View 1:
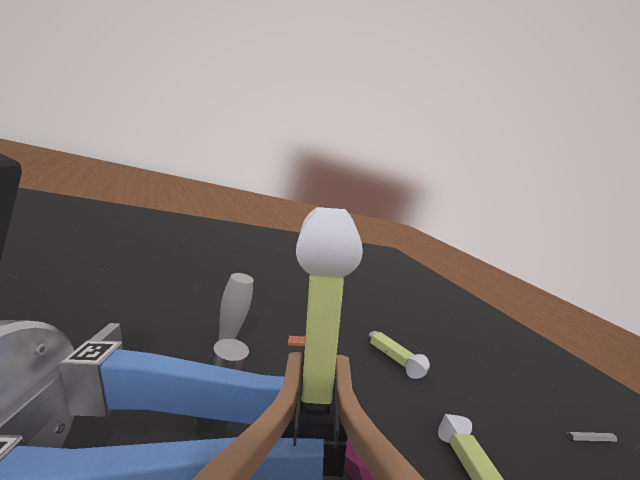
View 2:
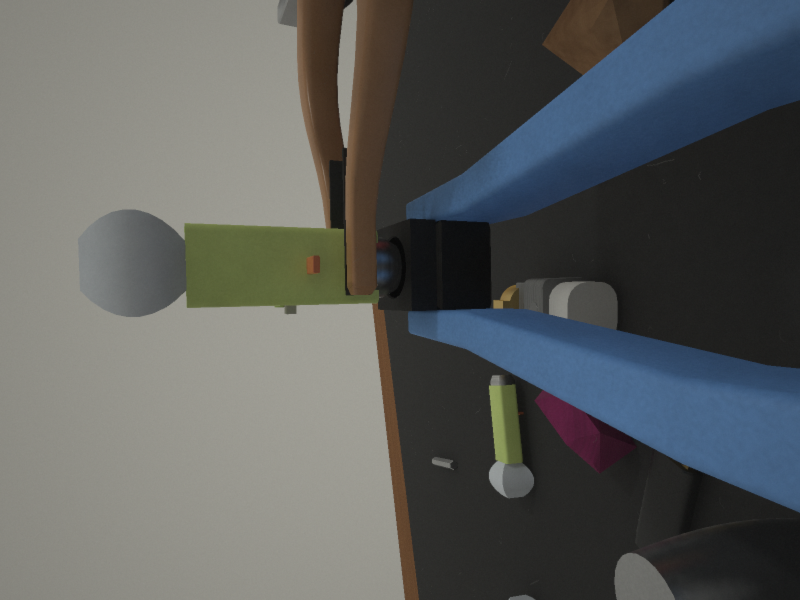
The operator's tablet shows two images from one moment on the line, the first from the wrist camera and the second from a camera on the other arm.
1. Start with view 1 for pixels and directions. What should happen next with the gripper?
It's lined up and straight, so guide it straight in.
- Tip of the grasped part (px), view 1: [316, 397]
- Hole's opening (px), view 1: [316, 398]
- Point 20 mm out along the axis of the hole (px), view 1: [320, 350]
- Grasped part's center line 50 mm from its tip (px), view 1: [326, 269]
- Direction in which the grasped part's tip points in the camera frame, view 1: [-0.07, 0.96, 0.27]
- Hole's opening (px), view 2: [392, 267]
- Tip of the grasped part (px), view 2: [392, 267]
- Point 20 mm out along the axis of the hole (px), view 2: [317, 267]
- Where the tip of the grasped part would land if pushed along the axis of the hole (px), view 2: [392, 267]
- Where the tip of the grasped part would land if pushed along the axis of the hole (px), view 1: [316, 398]
